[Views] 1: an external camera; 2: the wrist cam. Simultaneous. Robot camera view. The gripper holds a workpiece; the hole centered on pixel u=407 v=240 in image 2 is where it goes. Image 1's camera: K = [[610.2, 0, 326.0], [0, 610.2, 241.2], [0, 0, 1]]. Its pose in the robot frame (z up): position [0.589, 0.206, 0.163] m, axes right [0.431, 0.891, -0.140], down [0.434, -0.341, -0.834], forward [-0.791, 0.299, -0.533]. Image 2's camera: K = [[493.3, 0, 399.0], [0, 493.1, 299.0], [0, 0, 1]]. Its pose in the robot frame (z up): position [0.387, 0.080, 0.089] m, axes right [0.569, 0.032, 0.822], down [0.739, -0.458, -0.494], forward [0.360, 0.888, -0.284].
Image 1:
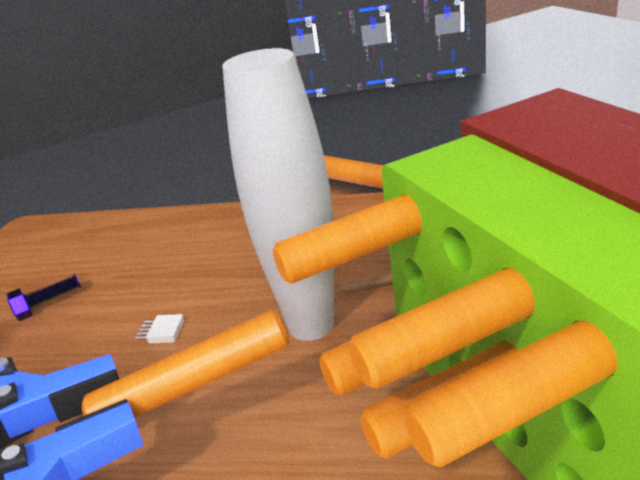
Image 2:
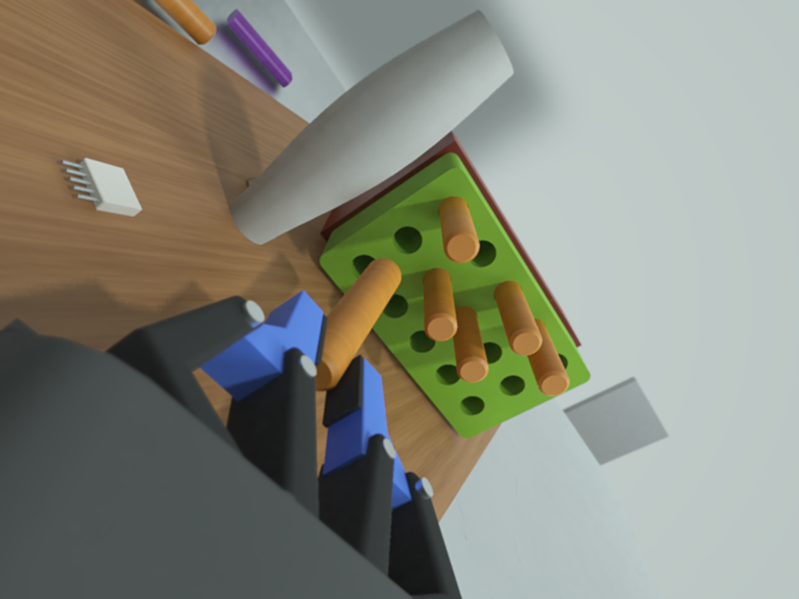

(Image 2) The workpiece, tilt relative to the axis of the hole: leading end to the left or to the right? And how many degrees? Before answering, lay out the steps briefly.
Leading end at (385, 273)
50 mm back along its center line: (335, 342)
If it were straight, that would be at (374, 349)
The difference has a component of 40.2 px to the left
At about 3.69 px/mm, that's 40.2 / 3.69 = 10.9 mm
Its tail end leans asin(10.9 / 50) = 13° that way, so its leading end points to the right
So: Right, 13 degrees

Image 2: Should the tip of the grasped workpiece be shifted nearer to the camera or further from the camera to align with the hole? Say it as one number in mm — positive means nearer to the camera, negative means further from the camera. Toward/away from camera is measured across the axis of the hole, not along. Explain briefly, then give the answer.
Image 2: leading end at (385, 273), hole at (407, 240)
Image 1: leading end at (283, 326), hole at (414, 277)
Let g be the gap along the axis, d the offset away from image 2's camera, and s the offset to the right in image 2
s ≈ -7.7 mm
In image 2 it looks 12.2 mm out along the axis: 0.35 g + 0.94 d + 0.05 s = 12.2
In image 1 it looks 44.1 mm out along the axis: 0.91 g - 0.07 d - 0.4 s = 44.1
Solving: g = 44.8 mm, d = -3.3 mm
So: -3.3
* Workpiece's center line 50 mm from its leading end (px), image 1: (136, 394)
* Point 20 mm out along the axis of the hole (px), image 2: (406, 257)
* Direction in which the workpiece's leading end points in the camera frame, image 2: [0.25, -0.42, 0.87]
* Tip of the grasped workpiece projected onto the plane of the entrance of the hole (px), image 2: (391, 231)
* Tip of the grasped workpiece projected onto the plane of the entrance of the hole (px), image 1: (403, 276)

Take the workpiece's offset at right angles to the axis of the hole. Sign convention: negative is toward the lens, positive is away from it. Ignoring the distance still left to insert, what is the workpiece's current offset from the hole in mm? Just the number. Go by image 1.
8.1

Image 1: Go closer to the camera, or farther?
Closer.
